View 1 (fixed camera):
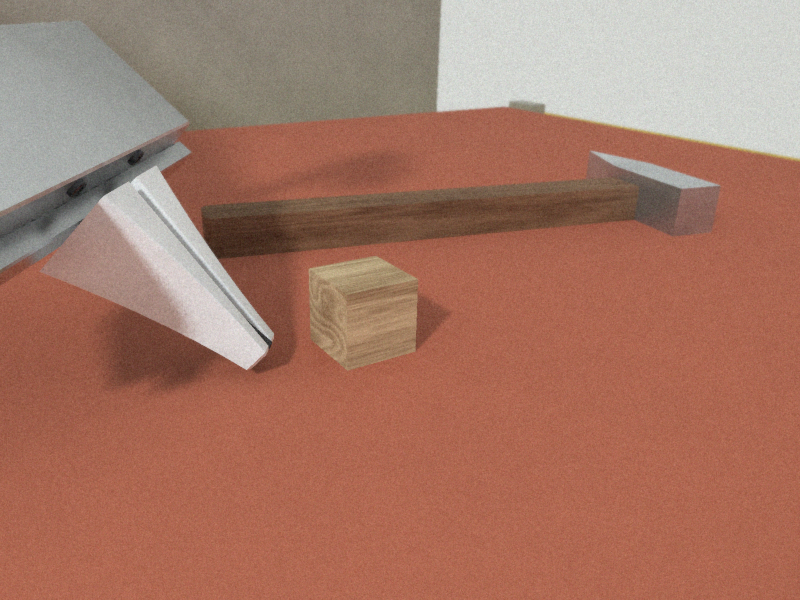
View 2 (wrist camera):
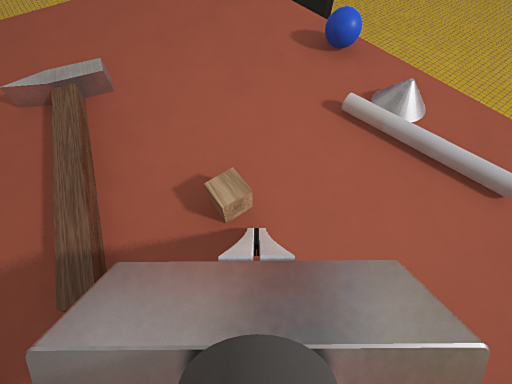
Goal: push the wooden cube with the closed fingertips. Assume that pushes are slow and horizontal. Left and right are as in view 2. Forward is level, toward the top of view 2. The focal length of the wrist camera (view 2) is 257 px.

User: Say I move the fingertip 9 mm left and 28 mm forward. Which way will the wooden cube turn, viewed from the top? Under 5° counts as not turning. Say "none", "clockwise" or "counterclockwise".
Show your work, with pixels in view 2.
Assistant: The push goes from [256, 233] to [244, 197].
In view 2, it goes mostly up.
The center of mass is at [229, 195]. Projected to the push's height, it's at [230, 199].
The push's line passes right of the center of mass.
Pushing up, right of the center of mass, turns it counterclockwise.
Answer: counterclockwise

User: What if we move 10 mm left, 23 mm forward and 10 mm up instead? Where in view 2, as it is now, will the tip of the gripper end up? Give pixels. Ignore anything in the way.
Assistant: [242, 194]

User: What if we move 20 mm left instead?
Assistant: [226, 233]
